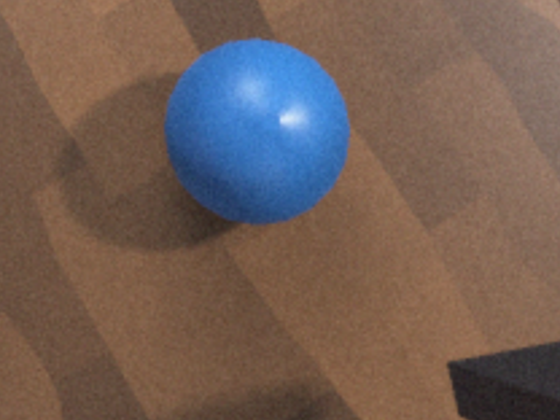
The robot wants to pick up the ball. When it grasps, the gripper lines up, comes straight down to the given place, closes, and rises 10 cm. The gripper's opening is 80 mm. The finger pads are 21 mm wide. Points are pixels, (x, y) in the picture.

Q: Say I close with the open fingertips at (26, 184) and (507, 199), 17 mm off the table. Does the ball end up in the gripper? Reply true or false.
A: true
